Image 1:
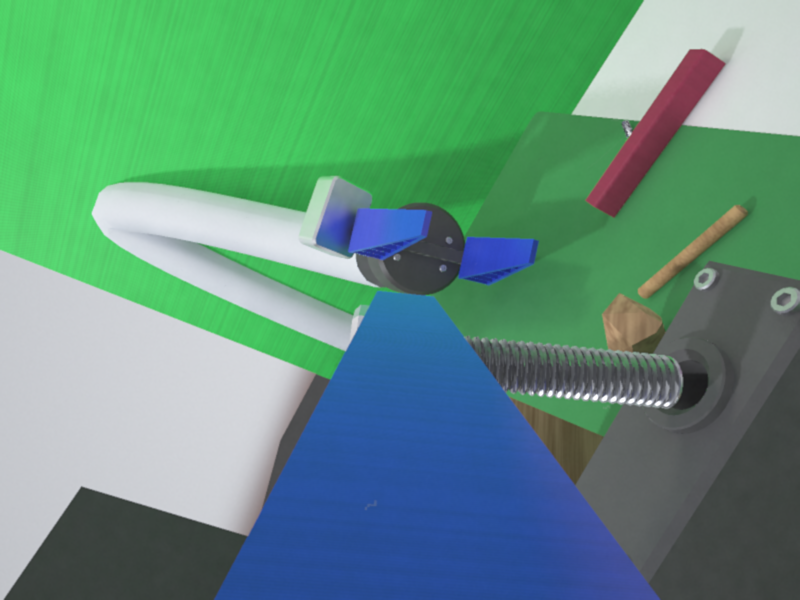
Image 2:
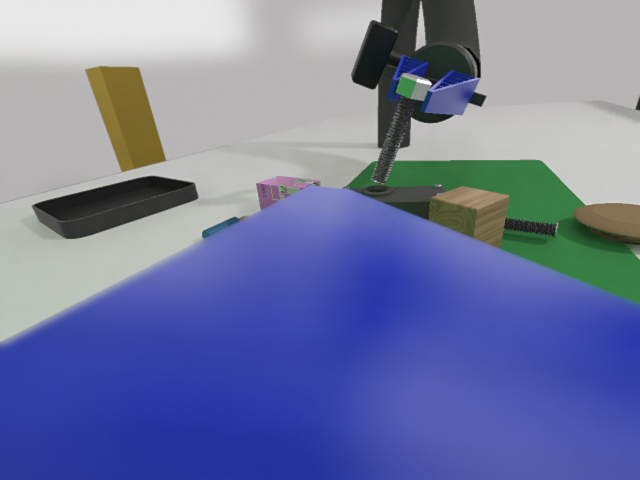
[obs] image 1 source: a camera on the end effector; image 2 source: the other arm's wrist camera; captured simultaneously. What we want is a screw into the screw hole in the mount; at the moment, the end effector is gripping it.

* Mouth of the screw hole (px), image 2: [377, 189]
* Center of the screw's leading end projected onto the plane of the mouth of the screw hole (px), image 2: [378, 187]
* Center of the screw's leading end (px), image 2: [378, 180]
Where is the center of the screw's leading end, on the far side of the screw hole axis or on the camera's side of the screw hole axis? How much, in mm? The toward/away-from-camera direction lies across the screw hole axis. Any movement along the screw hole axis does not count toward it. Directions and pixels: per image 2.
Far side, 3.5 mm
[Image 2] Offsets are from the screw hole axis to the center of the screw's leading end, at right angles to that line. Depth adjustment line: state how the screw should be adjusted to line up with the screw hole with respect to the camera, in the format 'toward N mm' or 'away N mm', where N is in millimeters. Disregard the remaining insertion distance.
toward 3.5 mm
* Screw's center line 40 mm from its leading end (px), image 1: [492, 364]
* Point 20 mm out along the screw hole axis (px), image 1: [610, 349]
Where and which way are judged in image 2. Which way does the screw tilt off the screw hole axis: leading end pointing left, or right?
Left
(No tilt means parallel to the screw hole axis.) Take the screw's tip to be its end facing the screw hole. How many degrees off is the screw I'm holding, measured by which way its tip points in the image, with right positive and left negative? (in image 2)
-19°
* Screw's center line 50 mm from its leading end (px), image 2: [403, 112]
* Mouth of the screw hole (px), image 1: [677, 381]
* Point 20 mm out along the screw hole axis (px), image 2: [376, 162]
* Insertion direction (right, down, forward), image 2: [0.09, 0.90, 0.43]
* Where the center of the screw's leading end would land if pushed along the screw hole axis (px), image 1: [686, 390]
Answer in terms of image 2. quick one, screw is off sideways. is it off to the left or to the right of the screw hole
to the right
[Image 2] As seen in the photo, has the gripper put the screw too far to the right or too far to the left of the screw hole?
It has put it too far to the right.
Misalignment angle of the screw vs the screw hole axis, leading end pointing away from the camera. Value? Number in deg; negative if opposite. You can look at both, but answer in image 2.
8
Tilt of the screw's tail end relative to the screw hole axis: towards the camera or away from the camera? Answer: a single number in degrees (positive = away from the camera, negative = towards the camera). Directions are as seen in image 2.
-8
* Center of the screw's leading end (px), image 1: [667, 381]
